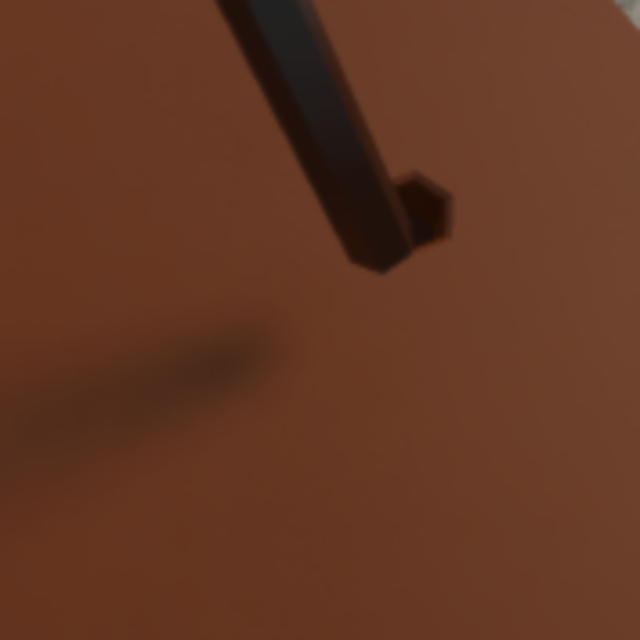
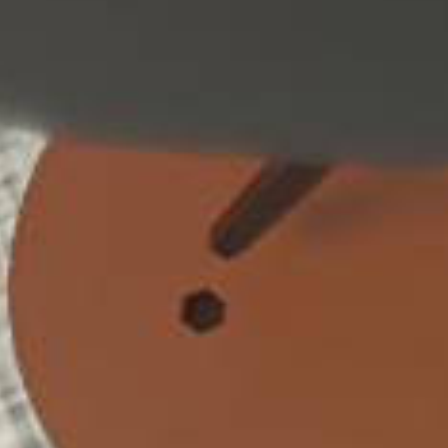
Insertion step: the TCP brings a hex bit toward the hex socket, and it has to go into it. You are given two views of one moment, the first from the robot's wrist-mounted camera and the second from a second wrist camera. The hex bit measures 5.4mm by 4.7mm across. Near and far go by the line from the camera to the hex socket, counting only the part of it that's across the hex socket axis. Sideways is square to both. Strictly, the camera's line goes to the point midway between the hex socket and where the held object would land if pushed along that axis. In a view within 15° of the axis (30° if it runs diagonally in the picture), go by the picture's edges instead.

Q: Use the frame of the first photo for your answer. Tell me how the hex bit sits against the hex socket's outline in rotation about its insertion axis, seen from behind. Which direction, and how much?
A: Counterclockwise, 8 degrees
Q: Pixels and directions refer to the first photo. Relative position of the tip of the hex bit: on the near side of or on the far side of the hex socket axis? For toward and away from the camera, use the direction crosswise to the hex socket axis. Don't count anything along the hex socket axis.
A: near side
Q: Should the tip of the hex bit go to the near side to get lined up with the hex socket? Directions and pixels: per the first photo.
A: no
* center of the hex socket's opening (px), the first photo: (413,211)
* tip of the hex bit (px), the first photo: (380,243)
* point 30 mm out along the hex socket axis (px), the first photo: (489,40)
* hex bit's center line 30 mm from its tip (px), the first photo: (286,45)
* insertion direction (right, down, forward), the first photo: [-0.02, 0.46, 0.89]
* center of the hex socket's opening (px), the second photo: (203,309)
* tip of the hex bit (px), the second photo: (227,241)
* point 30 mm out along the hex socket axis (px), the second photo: (154,248)
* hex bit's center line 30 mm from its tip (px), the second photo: (280,185)
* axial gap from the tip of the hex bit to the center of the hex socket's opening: 9.8 mm
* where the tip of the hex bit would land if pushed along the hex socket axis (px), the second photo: (238,260)
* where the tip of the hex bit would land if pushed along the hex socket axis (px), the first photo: (361,289)
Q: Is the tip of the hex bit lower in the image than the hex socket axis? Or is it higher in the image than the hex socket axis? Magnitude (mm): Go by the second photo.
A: higher, 6.7 mm
